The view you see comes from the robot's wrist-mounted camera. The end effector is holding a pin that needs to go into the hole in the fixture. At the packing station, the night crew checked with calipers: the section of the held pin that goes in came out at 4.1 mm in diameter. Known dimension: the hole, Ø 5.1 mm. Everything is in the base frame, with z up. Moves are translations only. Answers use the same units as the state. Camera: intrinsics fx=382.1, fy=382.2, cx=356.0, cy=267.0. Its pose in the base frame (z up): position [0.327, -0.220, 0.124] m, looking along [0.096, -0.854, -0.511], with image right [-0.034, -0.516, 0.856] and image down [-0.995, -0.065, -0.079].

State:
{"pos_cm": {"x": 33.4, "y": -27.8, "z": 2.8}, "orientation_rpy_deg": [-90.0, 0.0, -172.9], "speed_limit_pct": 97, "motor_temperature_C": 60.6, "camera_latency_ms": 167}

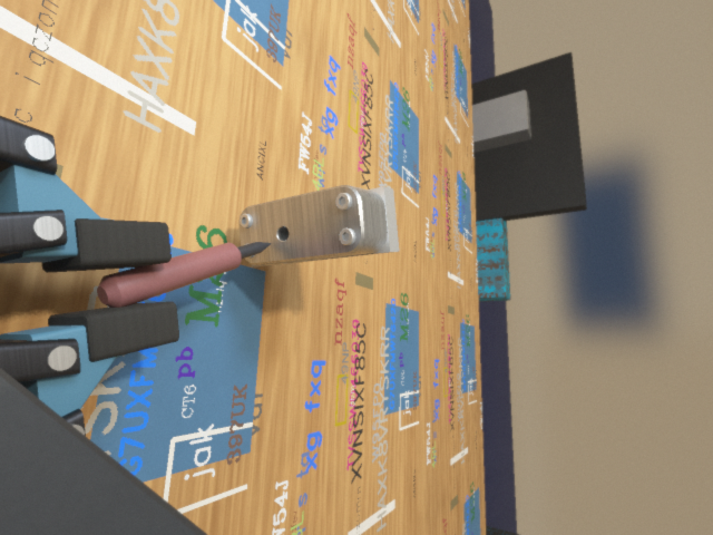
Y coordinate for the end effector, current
-27.8 cm
